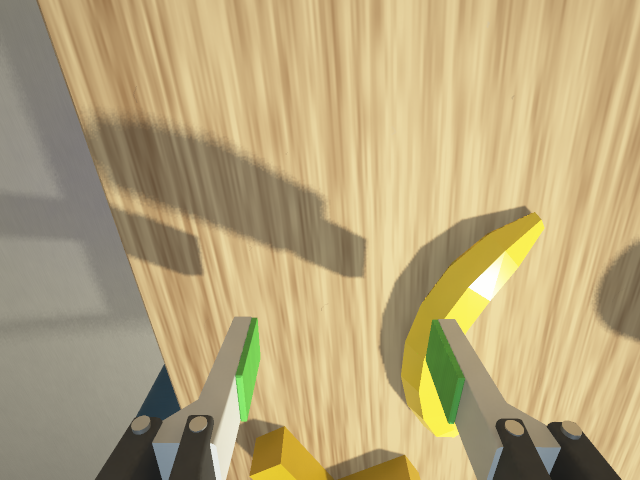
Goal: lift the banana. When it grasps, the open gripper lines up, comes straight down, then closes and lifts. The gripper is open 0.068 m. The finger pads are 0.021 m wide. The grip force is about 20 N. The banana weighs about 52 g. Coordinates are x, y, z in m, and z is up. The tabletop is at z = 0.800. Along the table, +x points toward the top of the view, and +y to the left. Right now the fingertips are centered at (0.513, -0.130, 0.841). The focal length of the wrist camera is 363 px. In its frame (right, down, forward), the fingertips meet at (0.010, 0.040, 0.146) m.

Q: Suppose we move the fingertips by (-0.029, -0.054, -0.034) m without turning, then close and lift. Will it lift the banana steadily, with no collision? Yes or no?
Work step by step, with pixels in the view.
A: Open fingertips: (377, 338) and (508, 340)
Their height above the table: 0.007 m
Way in: clear.
The fingers overlap it by 0.016 m from their tips.
Width at the pads: 0.028 m
Once gripped, the pads press on it about 5° from head-on.
Weight: about 52 g
Center of mass: (446, 344), 0.008 m horizontally from the middle of where it's gripped
The pads can hold that.
Answer: Yes
